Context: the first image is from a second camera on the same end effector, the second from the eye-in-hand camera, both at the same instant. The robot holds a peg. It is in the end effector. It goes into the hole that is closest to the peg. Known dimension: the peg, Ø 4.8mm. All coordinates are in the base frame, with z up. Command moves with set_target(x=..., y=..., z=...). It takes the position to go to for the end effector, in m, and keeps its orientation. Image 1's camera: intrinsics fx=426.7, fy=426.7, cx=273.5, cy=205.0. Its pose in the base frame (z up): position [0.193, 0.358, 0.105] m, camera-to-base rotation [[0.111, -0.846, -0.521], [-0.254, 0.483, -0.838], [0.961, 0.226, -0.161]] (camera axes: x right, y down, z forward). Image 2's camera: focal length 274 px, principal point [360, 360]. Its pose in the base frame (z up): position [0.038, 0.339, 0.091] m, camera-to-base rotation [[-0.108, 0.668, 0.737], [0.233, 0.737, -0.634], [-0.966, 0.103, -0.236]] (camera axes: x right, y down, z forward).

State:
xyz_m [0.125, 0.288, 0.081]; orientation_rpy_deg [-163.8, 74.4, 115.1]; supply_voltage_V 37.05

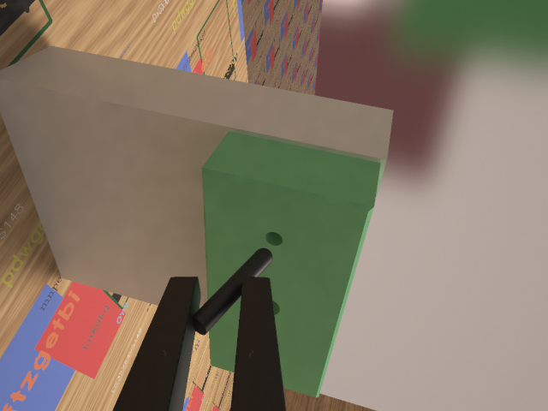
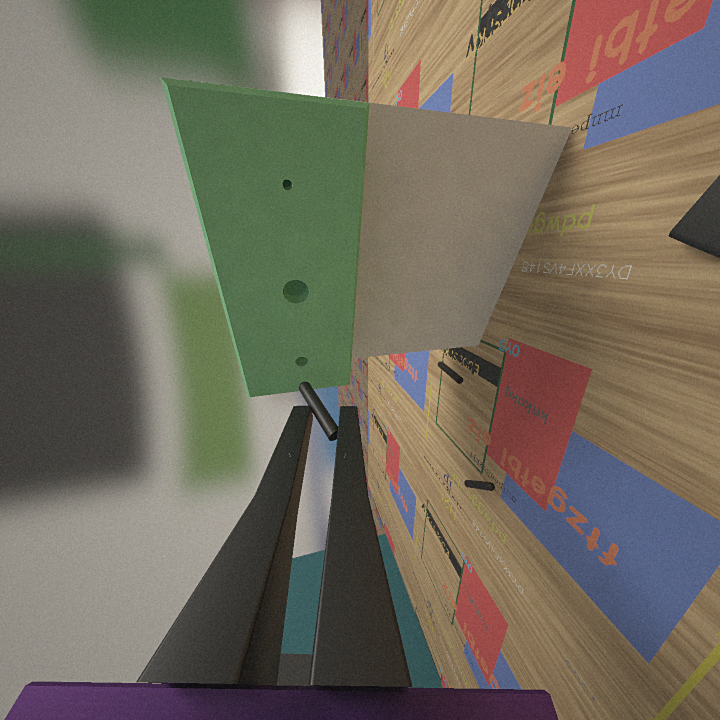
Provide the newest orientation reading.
[-163.8, 74.4, 115.1]
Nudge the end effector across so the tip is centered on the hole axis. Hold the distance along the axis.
set_target(x=0.121, y=0.287, z=0.080)
